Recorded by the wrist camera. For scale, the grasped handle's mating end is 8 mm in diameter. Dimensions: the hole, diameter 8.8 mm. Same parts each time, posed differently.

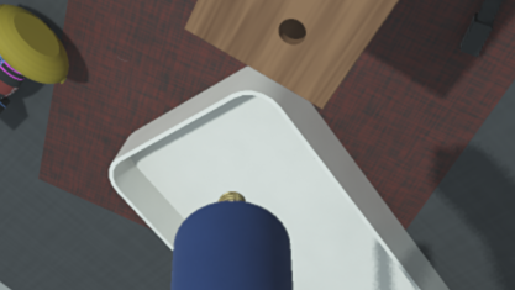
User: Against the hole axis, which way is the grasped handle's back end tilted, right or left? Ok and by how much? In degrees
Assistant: Right, 13°
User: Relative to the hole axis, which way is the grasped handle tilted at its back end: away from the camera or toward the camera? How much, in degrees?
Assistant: Toward, 13°
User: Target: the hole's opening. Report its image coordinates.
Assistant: (292, 31)

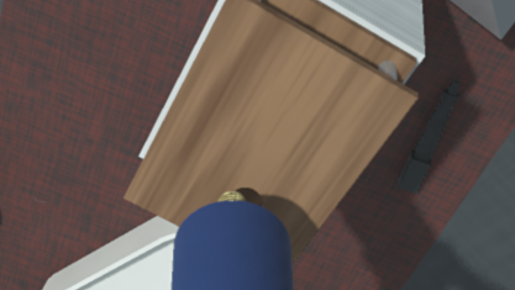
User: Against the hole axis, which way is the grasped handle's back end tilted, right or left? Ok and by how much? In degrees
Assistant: Right, 9°
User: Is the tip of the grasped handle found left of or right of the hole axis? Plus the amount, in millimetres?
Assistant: Left, 3.6 mm
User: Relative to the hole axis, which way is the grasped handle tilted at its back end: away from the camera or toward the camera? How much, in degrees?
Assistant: Toward, 2°
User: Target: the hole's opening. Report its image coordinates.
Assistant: (246, 200)

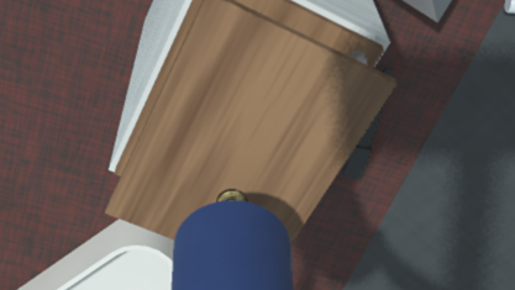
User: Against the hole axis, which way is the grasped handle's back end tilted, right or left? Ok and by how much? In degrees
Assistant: 0°
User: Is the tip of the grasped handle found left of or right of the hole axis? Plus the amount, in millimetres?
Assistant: 0.0 mm
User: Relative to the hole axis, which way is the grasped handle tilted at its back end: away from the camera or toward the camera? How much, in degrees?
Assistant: 0°
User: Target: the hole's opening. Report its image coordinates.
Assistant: (232, 202)

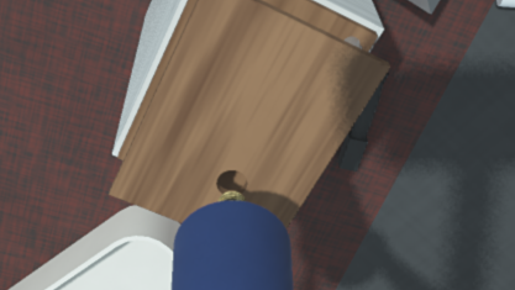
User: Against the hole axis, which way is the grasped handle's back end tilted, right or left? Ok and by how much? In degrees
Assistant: 0°
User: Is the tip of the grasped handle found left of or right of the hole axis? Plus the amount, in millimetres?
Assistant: Right, 0.1 mm
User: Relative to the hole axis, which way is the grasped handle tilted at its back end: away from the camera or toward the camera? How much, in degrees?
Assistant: 0°
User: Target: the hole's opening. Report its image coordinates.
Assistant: (231, 183)

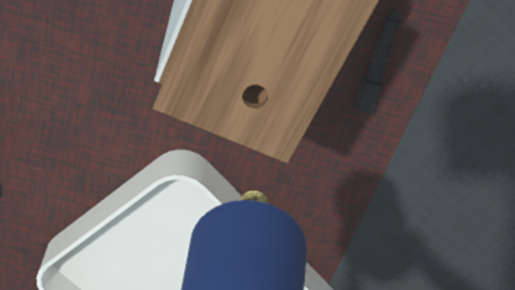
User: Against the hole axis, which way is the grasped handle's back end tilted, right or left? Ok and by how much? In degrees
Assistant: Left, 4°
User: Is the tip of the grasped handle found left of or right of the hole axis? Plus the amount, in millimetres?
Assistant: 0.0 mm
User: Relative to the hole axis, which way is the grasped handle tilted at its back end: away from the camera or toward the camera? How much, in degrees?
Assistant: 0°
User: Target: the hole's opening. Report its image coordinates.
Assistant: (255, 96)
